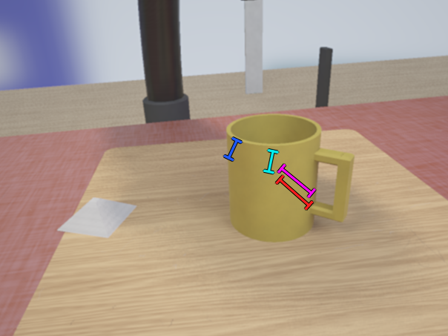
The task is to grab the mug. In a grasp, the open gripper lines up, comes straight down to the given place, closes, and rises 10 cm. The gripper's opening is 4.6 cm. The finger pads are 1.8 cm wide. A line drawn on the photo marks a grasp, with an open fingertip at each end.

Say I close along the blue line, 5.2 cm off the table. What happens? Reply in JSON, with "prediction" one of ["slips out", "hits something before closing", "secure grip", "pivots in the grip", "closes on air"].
{"prediction": "hits something before closing"}
